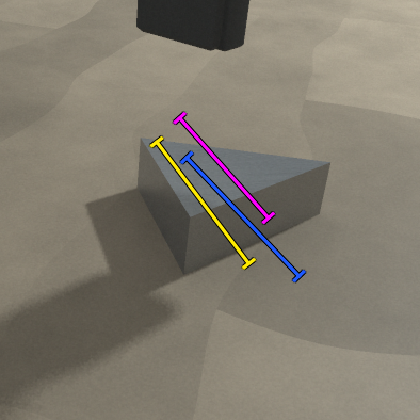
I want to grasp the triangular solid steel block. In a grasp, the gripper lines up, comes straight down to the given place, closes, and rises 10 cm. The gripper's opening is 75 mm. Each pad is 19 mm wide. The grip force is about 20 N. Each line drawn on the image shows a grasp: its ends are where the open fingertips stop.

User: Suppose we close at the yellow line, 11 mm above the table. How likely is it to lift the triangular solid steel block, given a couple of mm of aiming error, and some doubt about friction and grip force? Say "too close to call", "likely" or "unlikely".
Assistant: likely
